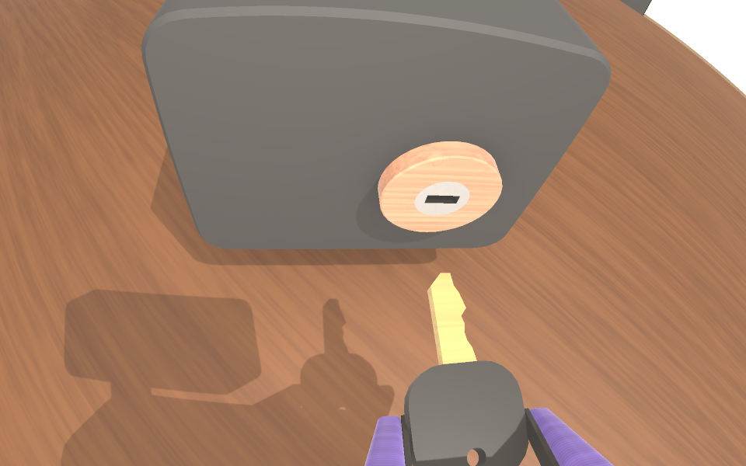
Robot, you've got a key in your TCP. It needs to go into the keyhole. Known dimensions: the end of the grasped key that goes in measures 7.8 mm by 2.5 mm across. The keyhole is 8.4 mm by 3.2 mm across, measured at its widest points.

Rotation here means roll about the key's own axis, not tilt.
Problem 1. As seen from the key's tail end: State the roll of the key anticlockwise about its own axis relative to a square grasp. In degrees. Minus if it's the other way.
-10
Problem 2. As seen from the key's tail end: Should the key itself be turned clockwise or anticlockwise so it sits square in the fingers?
anticlockwise
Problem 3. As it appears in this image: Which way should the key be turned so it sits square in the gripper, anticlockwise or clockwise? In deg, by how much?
anticlockwise, 10 deg
